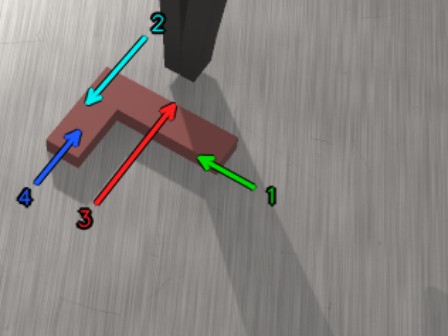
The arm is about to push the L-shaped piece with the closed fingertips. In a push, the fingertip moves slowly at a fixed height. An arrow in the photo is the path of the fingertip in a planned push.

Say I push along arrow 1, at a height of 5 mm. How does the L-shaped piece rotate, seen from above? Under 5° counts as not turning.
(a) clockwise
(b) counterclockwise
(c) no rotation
c
